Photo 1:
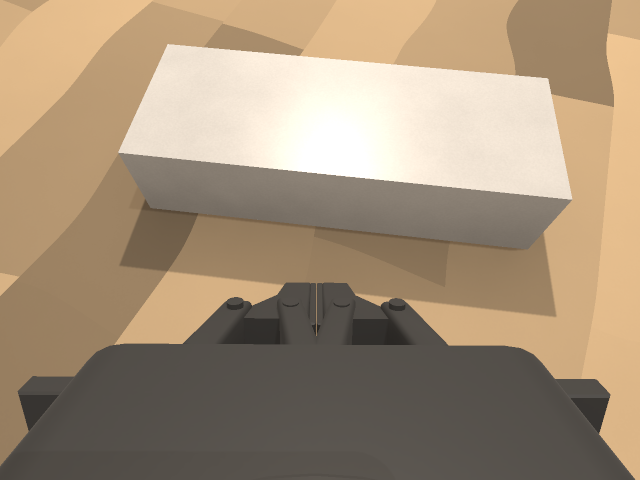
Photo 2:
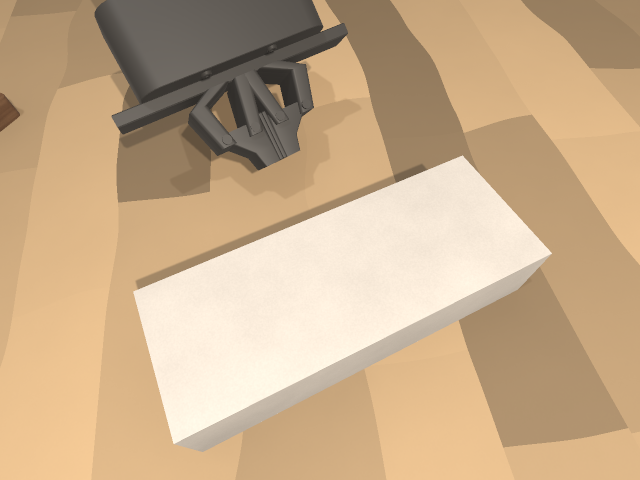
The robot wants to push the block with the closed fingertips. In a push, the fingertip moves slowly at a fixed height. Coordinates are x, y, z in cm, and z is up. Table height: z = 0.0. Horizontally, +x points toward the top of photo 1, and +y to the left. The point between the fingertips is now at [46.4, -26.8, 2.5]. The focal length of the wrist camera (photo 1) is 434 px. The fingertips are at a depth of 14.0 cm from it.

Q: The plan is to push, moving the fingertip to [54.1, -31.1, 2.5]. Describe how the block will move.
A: It slides, and turns counterclockwise by about 25° (seen from above).

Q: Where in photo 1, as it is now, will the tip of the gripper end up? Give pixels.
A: [420, 136]

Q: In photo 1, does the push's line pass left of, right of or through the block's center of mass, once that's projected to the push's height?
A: Right of it

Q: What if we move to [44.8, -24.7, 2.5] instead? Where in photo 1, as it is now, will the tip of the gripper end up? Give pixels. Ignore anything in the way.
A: [247, 365]

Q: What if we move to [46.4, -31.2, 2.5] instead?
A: [453, 314]
